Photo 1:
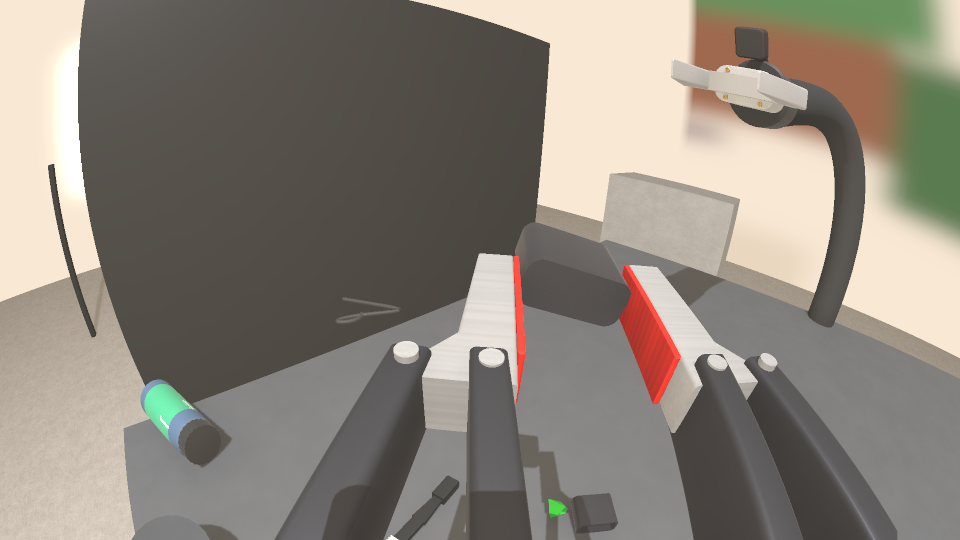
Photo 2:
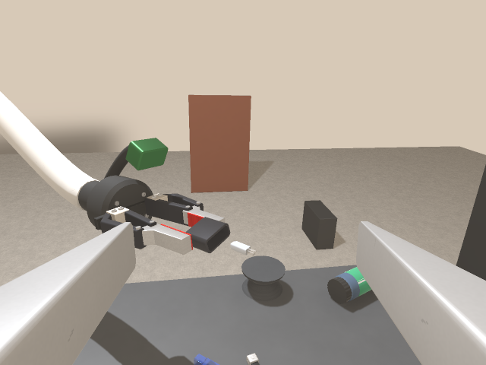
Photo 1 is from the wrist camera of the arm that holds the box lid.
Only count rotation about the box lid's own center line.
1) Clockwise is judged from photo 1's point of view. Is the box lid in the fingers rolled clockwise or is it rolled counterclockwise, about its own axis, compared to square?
clockwise
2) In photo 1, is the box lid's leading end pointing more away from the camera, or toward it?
away
